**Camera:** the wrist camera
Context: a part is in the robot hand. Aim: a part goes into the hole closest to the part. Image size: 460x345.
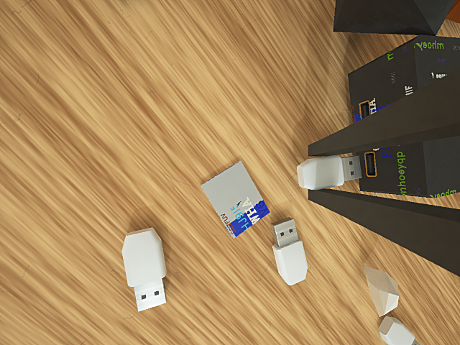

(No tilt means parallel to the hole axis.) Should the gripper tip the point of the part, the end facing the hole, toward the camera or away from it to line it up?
Away from it
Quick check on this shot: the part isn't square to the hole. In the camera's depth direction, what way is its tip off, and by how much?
Toward the camera, 5°
